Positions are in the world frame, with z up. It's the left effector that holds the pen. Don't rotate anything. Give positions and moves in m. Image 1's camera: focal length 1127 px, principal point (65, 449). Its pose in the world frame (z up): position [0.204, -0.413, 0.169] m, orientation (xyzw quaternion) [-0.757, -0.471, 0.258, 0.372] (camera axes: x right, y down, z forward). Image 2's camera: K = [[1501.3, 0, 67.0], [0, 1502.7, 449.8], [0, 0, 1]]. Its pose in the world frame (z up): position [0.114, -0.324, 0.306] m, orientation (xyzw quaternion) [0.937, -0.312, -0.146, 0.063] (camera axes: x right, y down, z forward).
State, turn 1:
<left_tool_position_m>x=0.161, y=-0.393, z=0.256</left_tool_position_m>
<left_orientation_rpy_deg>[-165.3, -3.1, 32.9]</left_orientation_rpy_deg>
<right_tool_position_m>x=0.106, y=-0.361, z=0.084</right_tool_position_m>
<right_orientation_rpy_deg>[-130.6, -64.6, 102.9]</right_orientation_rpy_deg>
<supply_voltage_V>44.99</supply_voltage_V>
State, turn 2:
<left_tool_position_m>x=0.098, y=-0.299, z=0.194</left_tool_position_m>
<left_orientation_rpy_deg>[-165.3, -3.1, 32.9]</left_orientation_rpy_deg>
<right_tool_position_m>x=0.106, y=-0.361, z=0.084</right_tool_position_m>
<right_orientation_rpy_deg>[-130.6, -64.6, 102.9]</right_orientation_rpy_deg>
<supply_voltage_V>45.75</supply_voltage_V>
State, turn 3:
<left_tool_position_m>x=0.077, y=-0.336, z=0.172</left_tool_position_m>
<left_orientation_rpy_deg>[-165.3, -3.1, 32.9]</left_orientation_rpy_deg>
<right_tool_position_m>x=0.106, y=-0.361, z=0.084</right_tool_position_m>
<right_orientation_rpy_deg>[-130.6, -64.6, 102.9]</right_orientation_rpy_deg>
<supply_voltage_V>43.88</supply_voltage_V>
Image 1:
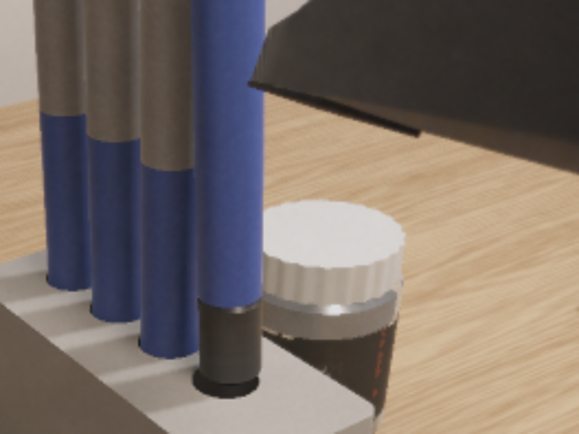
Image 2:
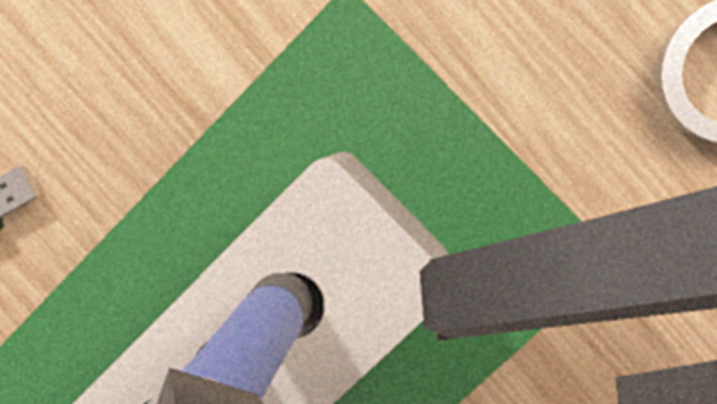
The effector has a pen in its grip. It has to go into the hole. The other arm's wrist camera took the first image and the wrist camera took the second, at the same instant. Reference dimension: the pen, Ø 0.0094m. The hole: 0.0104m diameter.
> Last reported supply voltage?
43.88 V
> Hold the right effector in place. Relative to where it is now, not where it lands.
x=0.000, y=0.000, z=0.000
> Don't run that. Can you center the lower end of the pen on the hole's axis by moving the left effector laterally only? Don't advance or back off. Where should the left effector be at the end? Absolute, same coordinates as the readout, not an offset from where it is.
x=0.078, y=-0.337, z=0.172
